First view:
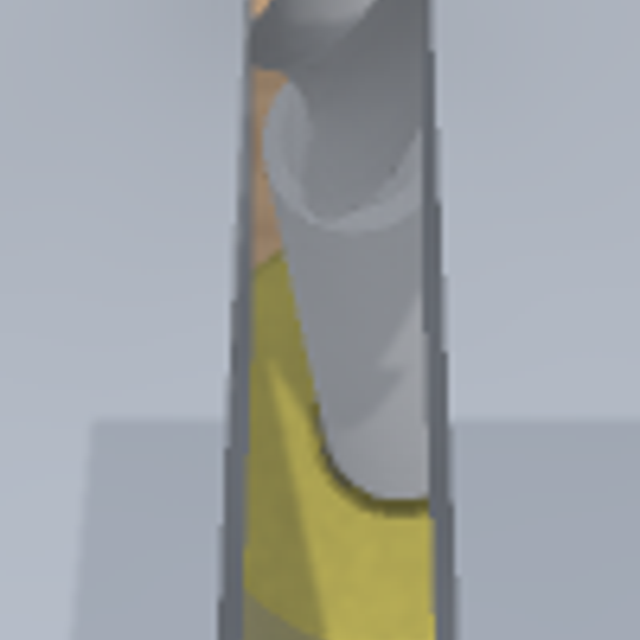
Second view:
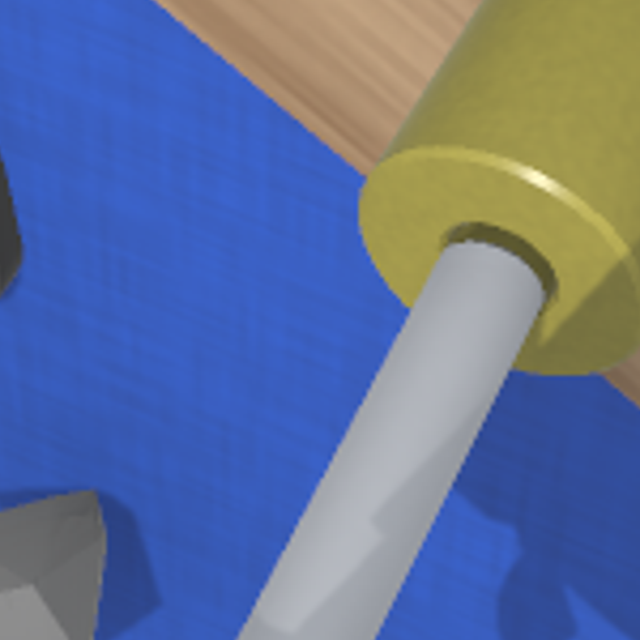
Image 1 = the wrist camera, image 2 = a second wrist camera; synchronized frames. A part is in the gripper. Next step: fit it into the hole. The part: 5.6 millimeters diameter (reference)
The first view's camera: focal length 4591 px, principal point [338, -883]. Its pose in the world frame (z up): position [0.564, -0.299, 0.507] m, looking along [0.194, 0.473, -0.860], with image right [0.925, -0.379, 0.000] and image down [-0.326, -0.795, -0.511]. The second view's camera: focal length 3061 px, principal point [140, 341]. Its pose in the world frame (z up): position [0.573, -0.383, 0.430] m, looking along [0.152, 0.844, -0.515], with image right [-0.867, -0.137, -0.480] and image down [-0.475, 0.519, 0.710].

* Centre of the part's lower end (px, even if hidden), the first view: [402, 425]
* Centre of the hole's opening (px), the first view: [399, 426]
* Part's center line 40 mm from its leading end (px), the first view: [340, 56]
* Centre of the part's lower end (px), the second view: [495, 272]
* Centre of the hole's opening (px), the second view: [498, 269]
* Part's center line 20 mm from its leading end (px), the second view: [331, 590]
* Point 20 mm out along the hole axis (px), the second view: [316, 573]
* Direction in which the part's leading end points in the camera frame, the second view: [0.44, -0.74, 0.51]
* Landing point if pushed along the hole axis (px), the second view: [497, 268]
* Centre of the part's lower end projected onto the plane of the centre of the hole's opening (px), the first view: [402, 427]
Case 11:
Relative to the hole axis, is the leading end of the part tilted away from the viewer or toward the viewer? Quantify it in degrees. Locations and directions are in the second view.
Toward, 1°
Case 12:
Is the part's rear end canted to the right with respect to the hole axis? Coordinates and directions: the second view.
Yes
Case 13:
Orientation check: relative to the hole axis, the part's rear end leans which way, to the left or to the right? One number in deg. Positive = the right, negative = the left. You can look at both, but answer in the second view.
3
